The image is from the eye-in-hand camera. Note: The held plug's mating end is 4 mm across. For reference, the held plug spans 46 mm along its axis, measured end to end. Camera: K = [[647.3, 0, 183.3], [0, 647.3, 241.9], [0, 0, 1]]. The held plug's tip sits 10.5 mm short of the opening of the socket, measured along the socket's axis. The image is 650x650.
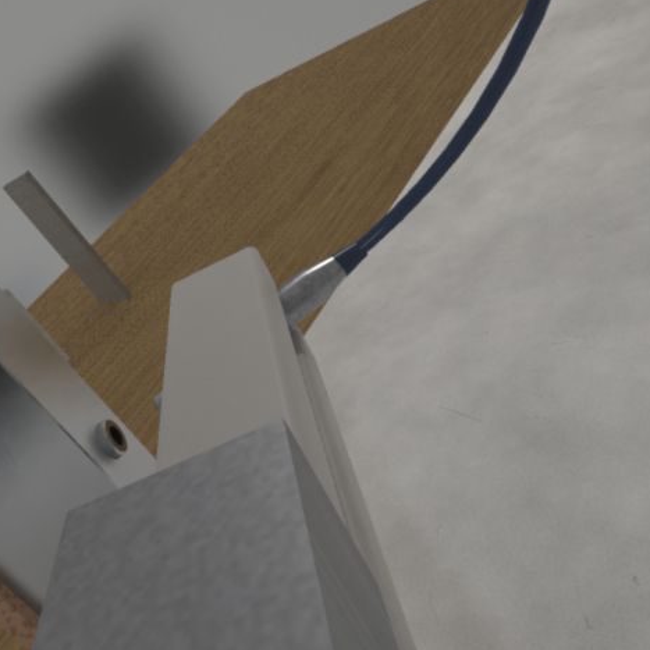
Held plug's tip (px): (157, 407)
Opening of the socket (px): (116, 435)
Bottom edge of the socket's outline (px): (122, 445)
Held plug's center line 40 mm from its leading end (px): (314, 285)
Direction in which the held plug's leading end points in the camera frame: [-0.79, 0.61, -0.02]
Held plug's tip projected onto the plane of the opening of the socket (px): (116, 434)
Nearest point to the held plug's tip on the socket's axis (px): (157, 408)
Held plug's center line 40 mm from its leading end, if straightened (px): (325, 297)
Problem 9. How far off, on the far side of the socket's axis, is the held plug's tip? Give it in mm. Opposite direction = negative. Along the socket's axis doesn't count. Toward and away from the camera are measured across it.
0
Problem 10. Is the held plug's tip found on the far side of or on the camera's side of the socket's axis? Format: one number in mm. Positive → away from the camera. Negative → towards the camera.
0
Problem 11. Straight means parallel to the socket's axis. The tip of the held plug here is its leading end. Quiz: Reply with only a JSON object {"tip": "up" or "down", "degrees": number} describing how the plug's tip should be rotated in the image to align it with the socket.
{"tip": "up", "degrees": 5}
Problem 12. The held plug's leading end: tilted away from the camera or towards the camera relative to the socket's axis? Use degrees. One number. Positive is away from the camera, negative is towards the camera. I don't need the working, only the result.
-10
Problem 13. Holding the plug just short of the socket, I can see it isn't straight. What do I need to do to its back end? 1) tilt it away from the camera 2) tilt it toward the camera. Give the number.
2
